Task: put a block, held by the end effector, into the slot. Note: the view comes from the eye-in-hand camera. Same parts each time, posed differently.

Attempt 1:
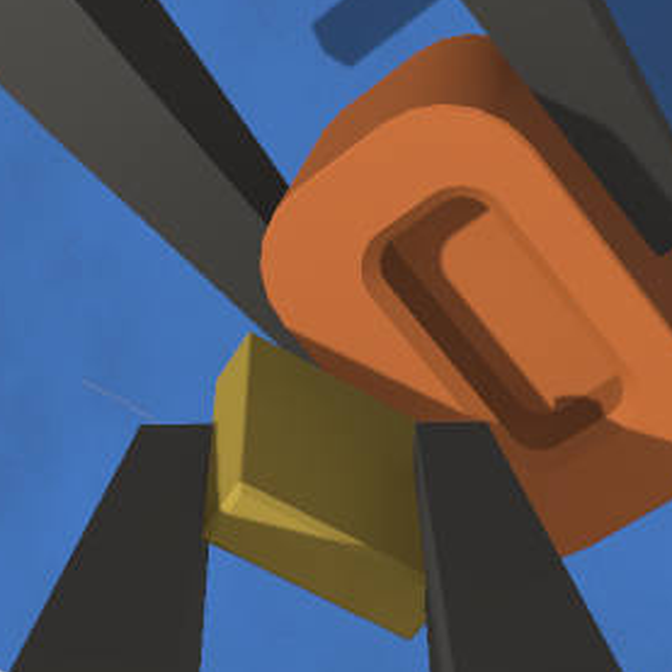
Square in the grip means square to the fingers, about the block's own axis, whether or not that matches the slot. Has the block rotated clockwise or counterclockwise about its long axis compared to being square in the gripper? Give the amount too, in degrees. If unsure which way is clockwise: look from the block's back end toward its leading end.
Clockwise, 32°
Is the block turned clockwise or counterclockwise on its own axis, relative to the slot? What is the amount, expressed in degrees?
Counterclockwise, 19°
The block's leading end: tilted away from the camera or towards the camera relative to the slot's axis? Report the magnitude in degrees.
Towards, 1°
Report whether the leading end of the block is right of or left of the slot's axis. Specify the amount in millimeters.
Left, 12.5 mm
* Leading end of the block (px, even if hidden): (324, 403)
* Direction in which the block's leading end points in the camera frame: [0.00, -0.53, 0.85]

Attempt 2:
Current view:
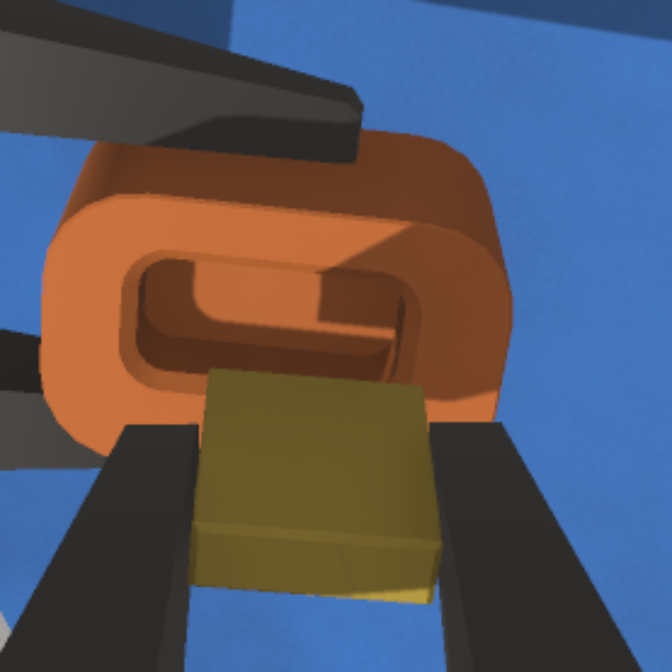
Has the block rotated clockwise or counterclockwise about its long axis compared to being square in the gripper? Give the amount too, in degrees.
Clockwise, 6°
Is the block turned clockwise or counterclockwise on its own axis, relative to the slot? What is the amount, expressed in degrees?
0°
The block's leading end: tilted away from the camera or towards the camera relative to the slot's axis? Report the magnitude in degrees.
Towards, 2°
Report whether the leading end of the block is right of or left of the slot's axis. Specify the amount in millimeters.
Right, 4.2 mm
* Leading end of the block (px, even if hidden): (313, 403)
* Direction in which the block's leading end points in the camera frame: [0.00, -0.53, 0.85]

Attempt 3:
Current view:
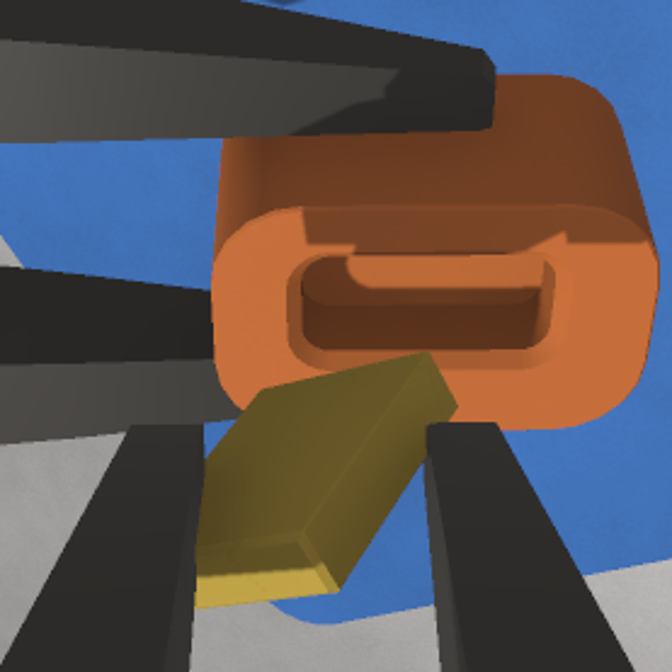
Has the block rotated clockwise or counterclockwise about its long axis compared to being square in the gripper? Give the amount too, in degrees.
Counterclockwise, 31°
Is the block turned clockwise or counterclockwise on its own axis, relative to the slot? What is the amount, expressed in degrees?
Counterclockwise, 31°
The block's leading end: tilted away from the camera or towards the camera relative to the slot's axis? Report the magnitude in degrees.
Away, 3°
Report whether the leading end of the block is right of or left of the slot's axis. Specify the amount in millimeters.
Left, 6.6 mm
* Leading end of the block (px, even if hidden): (358, 394)
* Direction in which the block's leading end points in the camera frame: [0.44, -0.60, 0.67]

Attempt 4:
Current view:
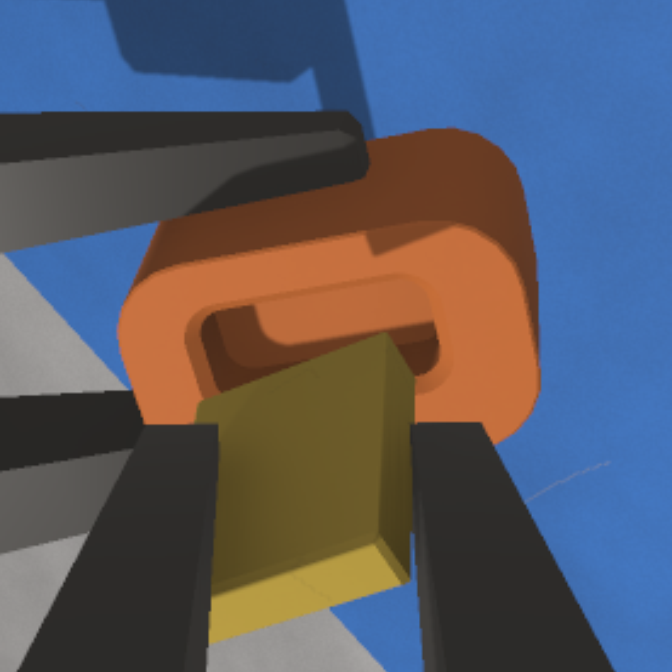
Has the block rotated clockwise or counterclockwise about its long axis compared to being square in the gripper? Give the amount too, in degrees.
Counterclockwise, 28°
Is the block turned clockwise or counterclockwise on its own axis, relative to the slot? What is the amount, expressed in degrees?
Counterclockwise, 13°
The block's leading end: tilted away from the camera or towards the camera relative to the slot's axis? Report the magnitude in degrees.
Towards, 9°
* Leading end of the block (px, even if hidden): (305, 387)
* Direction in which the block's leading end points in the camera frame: [0.07, -0.67, 0.74]

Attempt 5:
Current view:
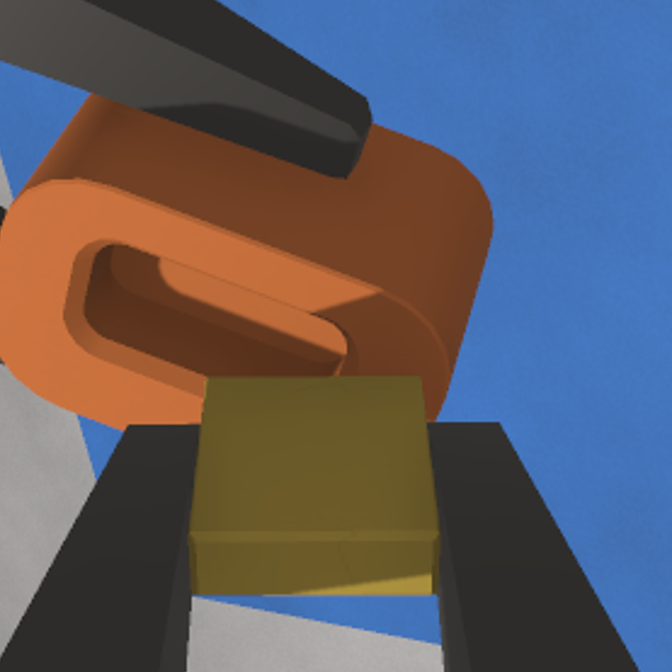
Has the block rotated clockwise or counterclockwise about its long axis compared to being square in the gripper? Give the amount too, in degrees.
0°
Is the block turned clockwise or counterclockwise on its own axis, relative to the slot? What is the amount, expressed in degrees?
Counterclockwise, 17°
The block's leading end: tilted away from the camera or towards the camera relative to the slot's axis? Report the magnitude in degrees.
Away, 14°
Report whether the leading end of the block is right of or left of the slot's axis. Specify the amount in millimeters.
Right, 10.4 mm
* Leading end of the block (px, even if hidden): (313, 403)
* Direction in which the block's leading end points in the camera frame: [0.00, -0.53, 0.85]

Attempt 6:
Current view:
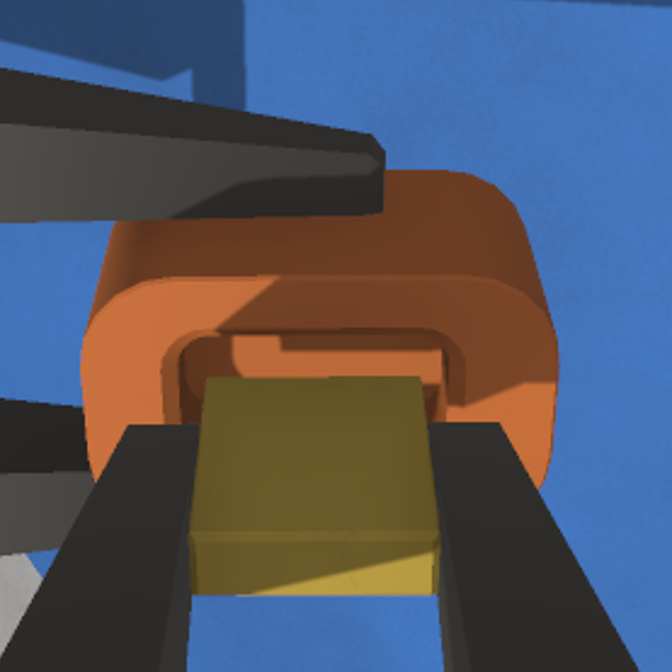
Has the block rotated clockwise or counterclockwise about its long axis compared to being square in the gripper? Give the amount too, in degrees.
0°
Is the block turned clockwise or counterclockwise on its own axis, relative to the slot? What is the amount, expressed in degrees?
0°
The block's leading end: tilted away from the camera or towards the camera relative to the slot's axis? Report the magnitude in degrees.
0°
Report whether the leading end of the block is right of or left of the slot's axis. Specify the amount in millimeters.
0.0 mm
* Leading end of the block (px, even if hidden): (313, 403)
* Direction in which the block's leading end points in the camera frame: [0.00, -0.53, 0.85]

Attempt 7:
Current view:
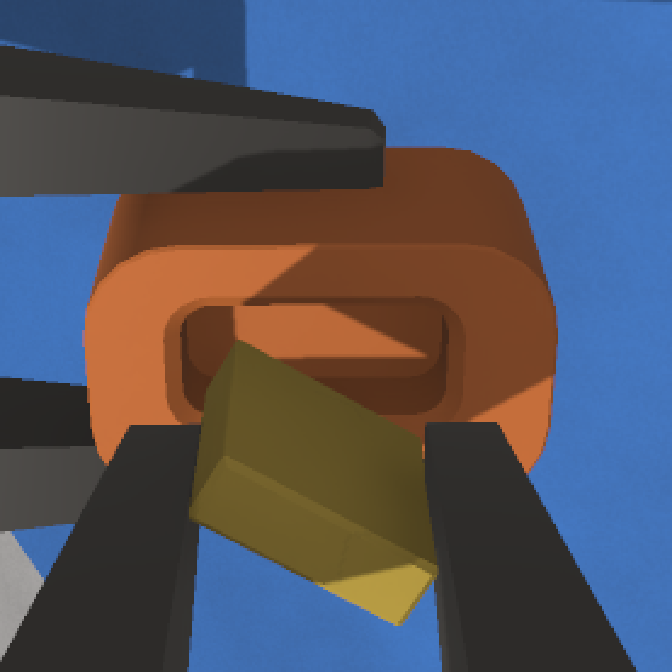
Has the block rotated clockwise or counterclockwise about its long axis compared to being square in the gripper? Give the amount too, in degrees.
Clockwise, 31°
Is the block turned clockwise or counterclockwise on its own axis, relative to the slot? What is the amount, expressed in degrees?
Clockwise, 31°
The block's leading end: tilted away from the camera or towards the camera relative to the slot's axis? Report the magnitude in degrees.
Away, 6°
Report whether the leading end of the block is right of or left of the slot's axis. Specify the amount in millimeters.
0.0 mm
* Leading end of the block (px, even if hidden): (314, 413)
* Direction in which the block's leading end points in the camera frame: [0.00, -0.42, 0.91]

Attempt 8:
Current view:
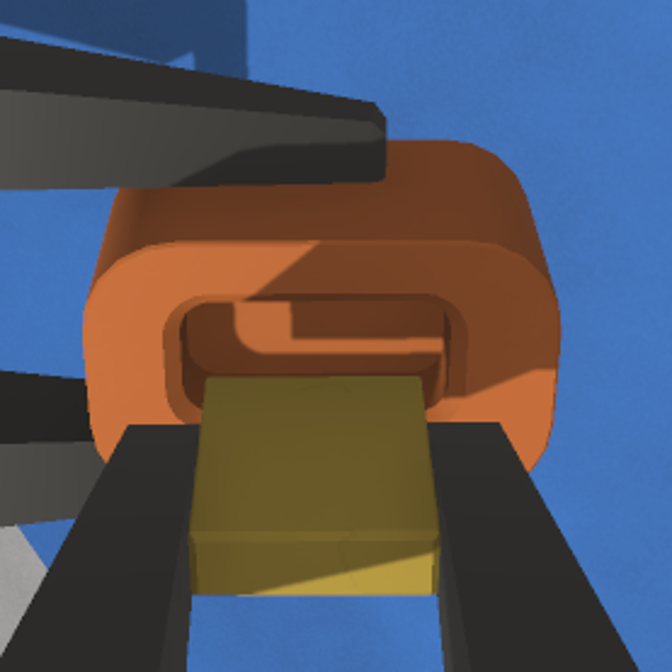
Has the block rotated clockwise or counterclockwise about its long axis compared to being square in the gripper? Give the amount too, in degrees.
0°
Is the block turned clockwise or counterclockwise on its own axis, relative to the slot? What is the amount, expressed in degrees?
0°
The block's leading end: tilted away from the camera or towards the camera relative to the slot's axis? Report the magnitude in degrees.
0°
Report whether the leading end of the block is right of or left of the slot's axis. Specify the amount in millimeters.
Left, 0.2 mm
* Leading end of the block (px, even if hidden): (313, 403)
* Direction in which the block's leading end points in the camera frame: [0.00, -0.53, 0.85]
